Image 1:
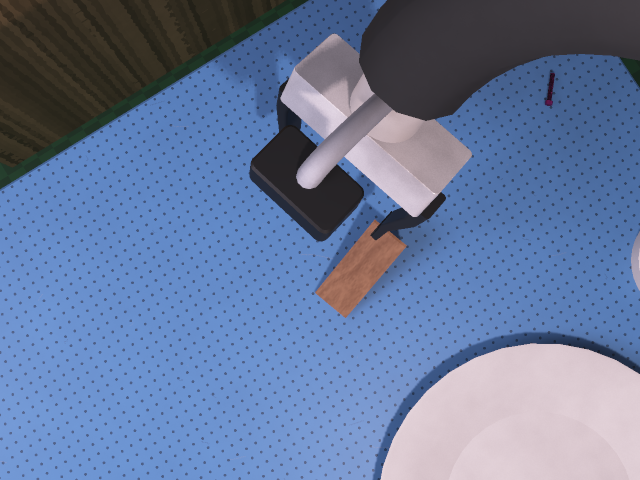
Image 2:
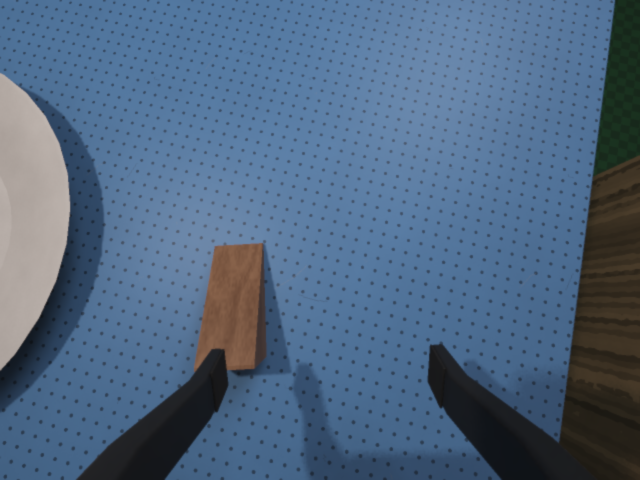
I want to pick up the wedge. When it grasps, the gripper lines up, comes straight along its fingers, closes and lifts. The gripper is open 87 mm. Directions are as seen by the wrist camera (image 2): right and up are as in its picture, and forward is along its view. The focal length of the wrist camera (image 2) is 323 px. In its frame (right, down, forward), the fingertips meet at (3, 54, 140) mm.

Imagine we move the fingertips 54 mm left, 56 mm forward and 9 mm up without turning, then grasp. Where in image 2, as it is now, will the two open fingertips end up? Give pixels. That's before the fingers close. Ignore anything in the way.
(164, 315) and (307, 312)

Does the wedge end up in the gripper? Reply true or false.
true
